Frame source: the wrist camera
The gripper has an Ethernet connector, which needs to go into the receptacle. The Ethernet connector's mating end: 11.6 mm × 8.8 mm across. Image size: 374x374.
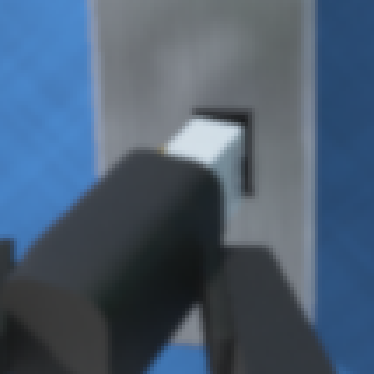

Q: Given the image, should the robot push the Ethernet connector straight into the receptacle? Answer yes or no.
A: No. Swing the Ethernet connector's tail end 18° right and 10° toward the camera, pivoting on its tip. Roll it 3° counterclockwise, as seen from its tail end. Move the Ethernet connector 4.0 mm away from the camera. Then guide it straight in.
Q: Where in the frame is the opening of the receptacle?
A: [223, 153]
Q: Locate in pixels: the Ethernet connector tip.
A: [219, 161]
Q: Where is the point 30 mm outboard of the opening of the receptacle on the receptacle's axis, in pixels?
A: [210, 241]
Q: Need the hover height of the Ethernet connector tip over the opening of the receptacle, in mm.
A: 13.4 mm
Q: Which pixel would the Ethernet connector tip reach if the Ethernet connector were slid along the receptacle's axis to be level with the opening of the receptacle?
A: [224, 127]
